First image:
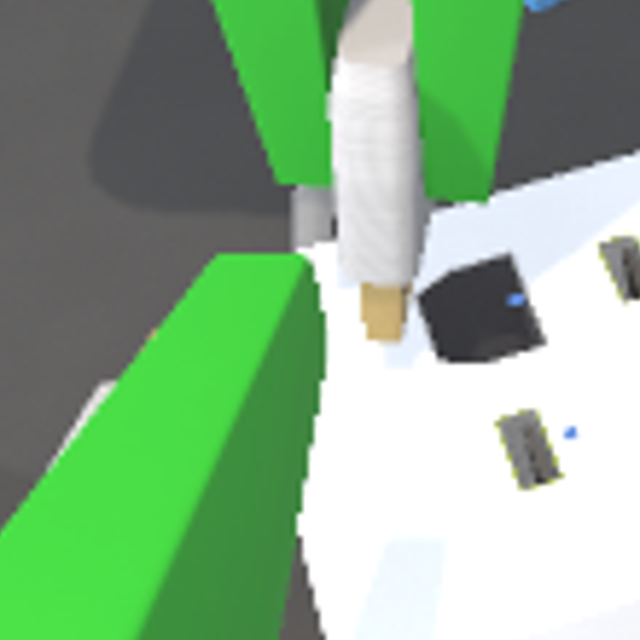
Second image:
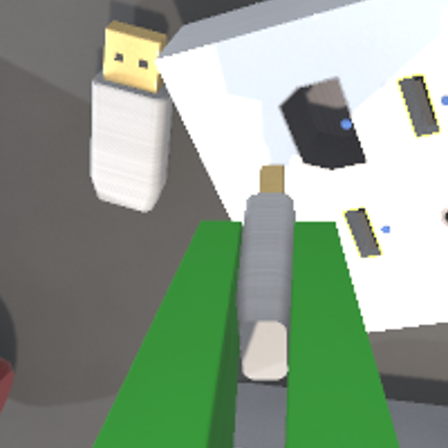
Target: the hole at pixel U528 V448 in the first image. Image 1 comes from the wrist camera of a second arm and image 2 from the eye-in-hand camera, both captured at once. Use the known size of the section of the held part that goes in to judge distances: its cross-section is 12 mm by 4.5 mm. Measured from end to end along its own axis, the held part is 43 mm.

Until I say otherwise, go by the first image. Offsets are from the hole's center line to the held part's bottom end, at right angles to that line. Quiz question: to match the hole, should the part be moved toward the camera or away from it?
Toward it
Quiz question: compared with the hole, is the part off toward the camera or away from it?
Away from it
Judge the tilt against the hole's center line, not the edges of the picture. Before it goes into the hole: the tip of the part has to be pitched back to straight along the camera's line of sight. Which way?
Toward the lens
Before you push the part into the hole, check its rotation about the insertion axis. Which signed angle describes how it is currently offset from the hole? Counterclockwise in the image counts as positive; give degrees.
-21°
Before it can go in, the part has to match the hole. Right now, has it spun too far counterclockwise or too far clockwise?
clockwise
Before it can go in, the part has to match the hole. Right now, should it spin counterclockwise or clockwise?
counterclockwise
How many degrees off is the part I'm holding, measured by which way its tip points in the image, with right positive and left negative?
-10°
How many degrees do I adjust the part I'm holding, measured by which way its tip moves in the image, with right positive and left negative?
10°
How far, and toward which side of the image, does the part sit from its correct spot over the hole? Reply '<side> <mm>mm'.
left 10.8mm
